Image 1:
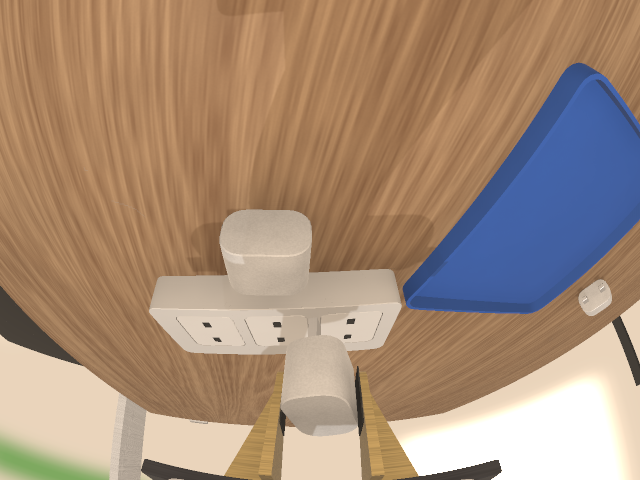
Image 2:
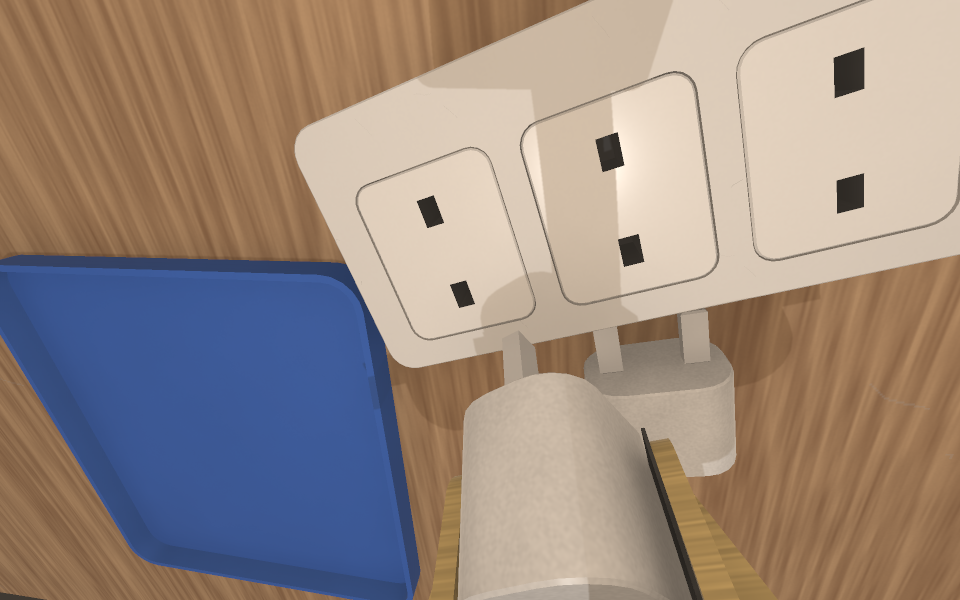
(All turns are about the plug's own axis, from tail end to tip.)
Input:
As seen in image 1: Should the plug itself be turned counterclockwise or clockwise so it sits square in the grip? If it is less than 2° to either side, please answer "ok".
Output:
clockwise
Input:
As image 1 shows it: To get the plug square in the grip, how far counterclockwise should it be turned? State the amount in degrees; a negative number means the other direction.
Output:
-16
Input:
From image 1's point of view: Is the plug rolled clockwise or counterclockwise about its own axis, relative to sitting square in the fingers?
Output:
counterclockwise
